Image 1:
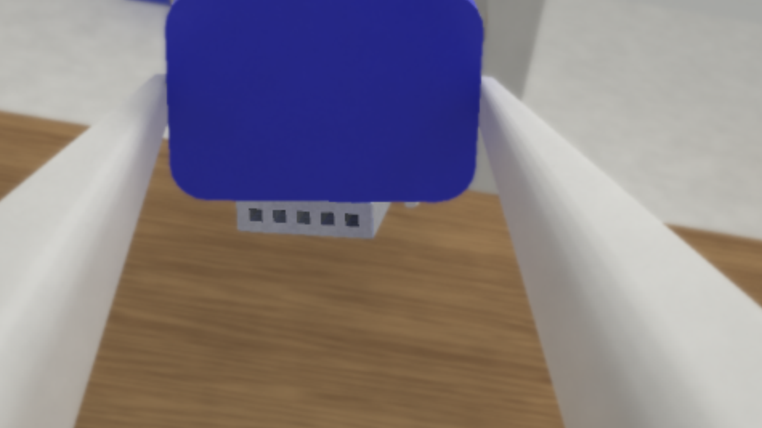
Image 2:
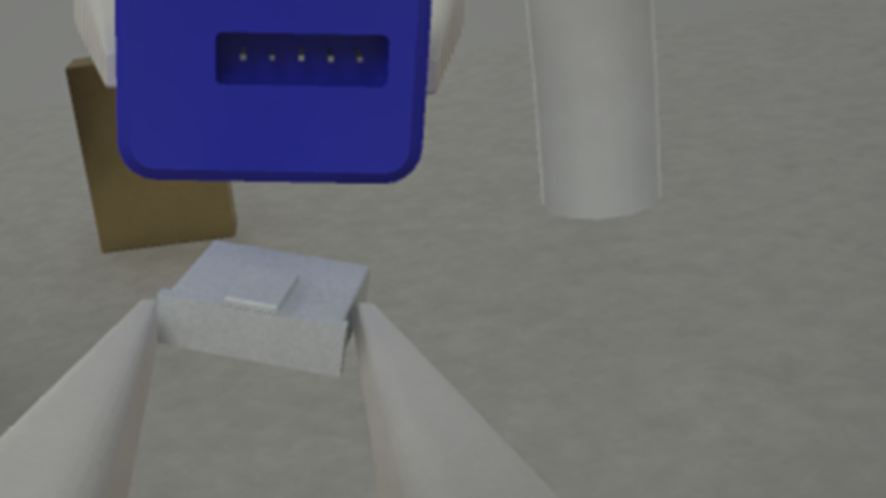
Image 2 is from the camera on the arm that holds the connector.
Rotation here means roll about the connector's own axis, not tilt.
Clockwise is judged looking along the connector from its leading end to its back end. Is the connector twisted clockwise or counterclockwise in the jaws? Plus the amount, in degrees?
4° counterclockwise
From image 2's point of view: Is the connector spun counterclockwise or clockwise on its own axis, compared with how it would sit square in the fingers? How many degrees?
4° clockwise
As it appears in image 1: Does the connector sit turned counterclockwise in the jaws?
yes
